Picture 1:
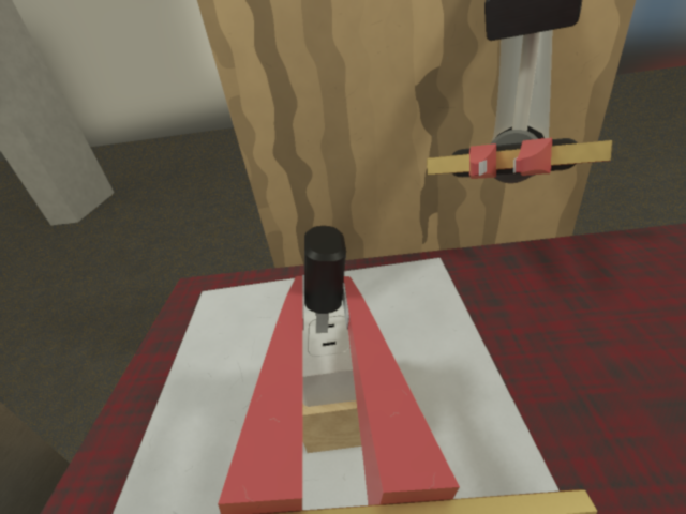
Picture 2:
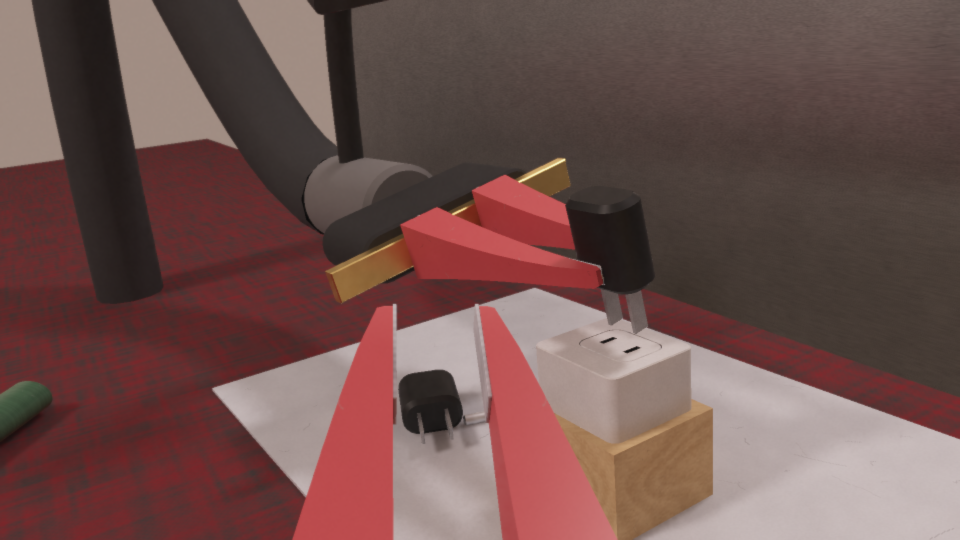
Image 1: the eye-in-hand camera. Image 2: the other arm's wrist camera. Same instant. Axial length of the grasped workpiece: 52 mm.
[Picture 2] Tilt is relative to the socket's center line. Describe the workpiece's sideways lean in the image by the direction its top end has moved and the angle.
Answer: Left, 9°
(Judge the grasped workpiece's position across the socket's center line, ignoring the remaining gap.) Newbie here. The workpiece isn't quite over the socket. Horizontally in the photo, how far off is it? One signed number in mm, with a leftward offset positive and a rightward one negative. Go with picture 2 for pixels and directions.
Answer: -3 mm
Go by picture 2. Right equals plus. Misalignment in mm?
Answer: 3 mm
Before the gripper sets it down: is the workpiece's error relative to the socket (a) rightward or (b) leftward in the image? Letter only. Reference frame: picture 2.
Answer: a
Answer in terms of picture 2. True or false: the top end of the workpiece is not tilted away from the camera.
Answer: True
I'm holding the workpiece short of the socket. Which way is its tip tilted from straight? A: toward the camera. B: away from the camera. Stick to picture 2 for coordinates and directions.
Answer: B
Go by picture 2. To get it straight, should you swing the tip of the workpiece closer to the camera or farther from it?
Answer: closer
